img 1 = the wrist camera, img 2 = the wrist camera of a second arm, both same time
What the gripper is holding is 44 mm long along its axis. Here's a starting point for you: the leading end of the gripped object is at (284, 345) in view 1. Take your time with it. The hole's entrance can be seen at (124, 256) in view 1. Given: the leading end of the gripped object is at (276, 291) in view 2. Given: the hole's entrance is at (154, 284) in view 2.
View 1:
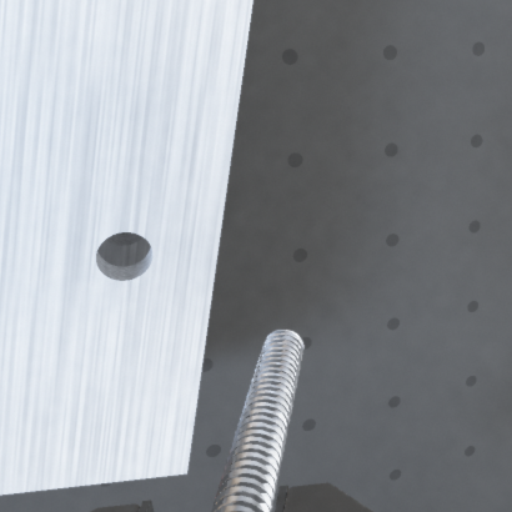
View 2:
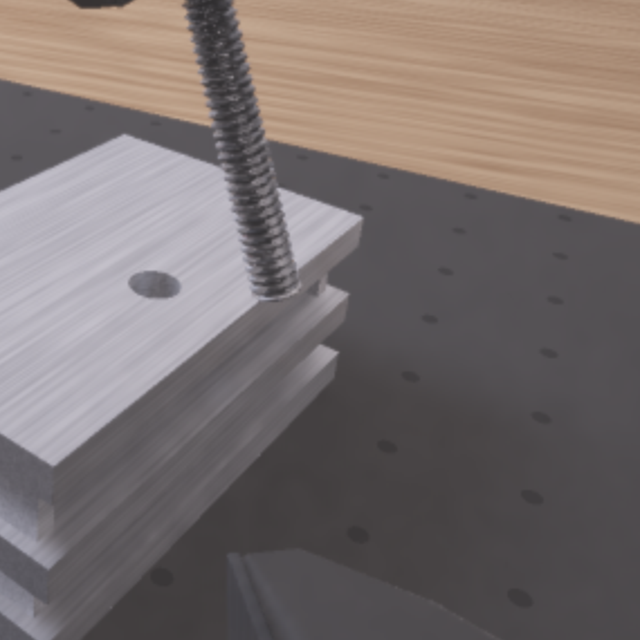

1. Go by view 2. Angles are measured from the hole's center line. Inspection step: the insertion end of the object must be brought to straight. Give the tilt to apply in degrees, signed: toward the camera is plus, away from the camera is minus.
-6°
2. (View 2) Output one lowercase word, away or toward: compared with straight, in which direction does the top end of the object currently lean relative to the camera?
away
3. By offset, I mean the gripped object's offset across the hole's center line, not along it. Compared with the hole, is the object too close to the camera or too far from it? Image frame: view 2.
Too close
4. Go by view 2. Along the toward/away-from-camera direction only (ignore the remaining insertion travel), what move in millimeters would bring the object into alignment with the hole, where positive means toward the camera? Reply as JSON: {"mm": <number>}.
{"mm": -17.9}
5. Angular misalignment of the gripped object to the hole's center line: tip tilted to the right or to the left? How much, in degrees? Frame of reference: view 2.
Right, 19°
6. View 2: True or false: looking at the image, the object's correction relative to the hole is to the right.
False
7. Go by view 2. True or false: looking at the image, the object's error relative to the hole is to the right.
True
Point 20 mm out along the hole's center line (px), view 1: (126, 317)
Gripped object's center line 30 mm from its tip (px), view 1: (245, 497)
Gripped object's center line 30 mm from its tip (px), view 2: (219, 48)
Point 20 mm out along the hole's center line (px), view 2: (166, 157)
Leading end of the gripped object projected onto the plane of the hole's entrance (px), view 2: (263, 377)
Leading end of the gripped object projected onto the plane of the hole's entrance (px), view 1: (267, 309)
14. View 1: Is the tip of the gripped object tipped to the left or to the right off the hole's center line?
Right
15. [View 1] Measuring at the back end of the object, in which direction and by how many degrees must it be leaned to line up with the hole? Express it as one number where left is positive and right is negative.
-20°
